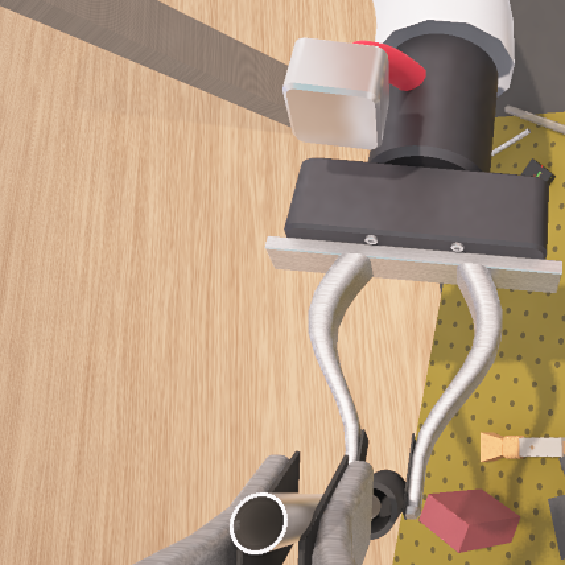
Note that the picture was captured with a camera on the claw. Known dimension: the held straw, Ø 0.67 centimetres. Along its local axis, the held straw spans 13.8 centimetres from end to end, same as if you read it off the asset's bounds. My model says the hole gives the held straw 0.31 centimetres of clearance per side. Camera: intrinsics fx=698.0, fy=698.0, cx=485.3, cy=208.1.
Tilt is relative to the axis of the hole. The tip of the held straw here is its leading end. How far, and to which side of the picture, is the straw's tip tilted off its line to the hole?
2° to the left
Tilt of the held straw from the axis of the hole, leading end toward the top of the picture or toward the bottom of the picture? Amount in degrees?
Down, 7 deg
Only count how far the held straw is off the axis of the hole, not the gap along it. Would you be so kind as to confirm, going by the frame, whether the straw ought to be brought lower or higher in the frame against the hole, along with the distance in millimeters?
Lower, 1.6 mm
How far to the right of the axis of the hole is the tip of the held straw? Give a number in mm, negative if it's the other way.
+0.1
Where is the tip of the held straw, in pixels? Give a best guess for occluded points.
(369, 506)
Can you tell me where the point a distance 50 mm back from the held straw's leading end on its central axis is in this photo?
(349, 509)
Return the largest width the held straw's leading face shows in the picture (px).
24 px
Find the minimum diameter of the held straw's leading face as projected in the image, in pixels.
22 px
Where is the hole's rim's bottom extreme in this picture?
(369, 533)
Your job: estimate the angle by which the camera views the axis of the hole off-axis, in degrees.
11 deg
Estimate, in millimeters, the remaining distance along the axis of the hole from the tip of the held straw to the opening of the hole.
Unclear from nearly end-on: about 0 to 10 mm. A side view would settle it.
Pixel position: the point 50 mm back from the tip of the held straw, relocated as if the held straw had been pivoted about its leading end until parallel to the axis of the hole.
(338, 540)
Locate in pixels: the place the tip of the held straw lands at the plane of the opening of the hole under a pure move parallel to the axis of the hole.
(371, 505)
